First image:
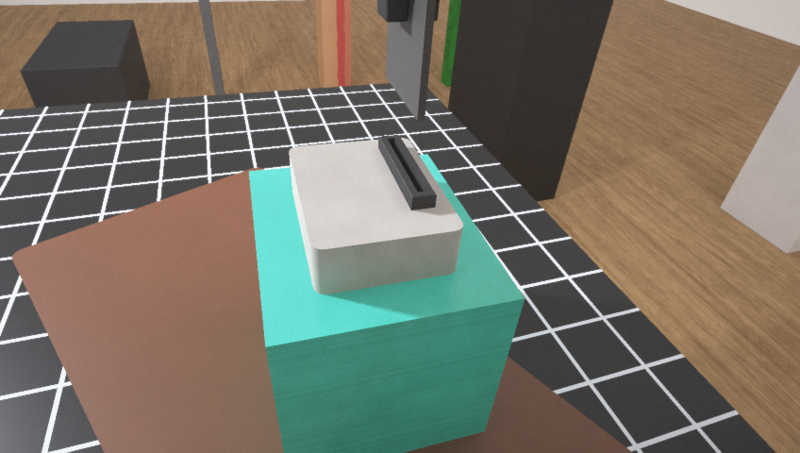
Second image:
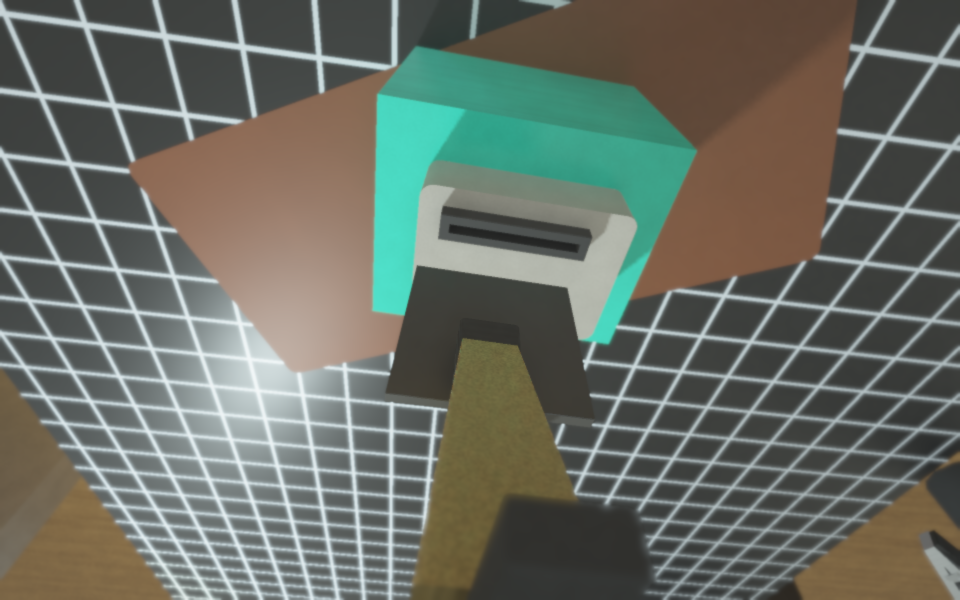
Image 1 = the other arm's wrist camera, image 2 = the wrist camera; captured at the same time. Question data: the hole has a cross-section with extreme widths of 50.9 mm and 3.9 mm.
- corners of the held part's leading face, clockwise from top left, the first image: (385, 77), (391, 76), (424, 120), (417, 121)
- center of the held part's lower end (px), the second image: (492, 280)
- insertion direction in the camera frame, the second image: [0.03, -0.61, 0.79]
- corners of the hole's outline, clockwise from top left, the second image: (449, 224), (580, 244), (577, 253), (448, 232)
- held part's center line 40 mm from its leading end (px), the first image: (409, 2)
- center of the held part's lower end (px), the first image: (403, 97)
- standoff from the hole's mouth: 29.3 mm
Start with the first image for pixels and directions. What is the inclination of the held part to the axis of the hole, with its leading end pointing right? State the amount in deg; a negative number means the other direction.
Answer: 0
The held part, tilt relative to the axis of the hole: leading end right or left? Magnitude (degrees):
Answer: 0°
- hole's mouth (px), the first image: (405, 162)
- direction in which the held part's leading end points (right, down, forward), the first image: [-0.06, 0.79, 0.61]
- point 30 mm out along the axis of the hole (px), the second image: (517, 284)
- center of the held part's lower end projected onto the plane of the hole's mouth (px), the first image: (399, 154)
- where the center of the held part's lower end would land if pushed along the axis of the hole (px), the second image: (492, 235)
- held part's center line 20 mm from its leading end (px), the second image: (491, 319)
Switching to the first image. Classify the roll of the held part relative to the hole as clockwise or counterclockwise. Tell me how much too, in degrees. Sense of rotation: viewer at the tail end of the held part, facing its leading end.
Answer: 0°
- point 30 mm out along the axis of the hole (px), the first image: (409, 103)
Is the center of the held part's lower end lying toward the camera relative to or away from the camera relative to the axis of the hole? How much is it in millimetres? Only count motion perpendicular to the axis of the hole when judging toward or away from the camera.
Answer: away, 8.0 mm
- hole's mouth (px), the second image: (514, 238)
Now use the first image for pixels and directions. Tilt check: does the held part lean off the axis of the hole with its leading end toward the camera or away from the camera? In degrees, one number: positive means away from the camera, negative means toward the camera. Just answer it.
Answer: 0
